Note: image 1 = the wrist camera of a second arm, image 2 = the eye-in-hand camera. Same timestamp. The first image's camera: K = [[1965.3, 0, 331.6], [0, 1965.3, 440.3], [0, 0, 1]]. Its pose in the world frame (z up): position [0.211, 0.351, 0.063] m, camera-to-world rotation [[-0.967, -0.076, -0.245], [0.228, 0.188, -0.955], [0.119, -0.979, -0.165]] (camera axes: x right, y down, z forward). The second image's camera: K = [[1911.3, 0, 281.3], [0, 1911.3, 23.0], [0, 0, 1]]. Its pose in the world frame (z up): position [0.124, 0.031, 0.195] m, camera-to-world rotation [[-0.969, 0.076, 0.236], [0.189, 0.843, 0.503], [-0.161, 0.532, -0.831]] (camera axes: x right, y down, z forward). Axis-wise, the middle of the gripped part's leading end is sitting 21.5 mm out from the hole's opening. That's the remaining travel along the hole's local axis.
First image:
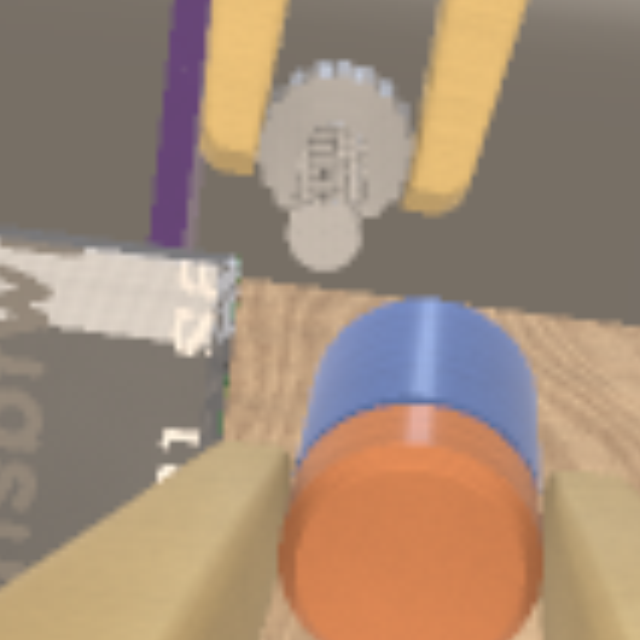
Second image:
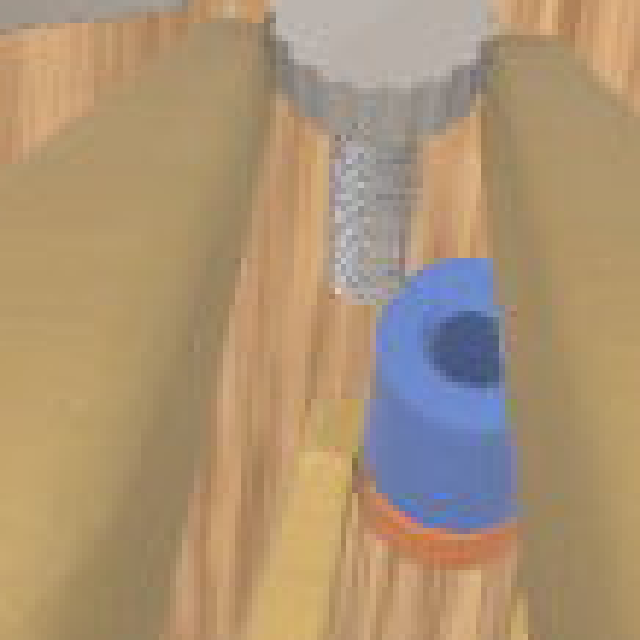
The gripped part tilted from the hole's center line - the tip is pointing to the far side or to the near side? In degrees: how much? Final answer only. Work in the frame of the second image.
0°
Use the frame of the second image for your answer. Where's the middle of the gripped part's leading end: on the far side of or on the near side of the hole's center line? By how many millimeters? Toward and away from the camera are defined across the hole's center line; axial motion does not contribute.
near side, 8.4 mm
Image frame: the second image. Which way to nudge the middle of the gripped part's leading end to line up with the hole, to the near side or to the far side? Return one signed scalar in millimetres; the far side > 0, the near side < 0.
+8.4
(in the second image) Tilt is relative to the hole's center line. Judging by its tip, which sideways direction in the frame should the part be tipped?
Left
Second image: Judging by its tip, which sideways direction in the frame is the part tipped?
Right
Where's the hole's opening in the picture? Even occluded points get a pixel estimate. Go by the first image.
[423, 404]
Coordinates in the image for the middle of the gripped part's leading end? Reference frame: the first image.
[324, 237]
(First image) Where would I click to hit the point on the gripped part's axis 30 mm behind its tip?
[334, 157]
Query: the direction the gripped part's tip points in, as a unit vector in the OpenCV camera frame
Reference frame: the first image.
[-0.04, 0.42, -0.91]
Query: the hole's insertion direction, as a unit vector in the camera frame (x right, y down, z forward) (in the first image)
[-0.08, 0.42, -0.91]
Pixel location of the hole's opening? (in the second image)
[475, 341]
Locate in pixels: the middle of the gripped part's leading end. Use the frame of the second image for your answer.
[366, 274]
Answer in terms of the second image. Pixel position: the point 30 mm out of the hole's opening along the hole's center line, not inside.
[510, 177]
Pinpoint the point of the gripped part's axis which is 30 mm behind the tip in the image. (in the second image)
[377, 76]
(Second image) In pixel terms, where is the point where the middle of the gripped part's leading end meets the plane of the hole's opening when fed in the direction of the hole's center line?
[352, 386]
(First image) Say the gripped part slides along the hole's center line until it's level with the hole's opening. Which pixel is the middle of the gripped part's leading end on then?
[306, 310]
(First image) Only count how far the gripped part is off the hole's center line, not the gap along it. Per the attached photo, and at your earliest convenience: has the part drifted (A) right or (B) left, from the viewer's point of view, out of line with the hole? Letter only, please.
B
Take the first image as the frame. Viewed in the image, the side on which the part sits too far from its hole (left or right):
Left
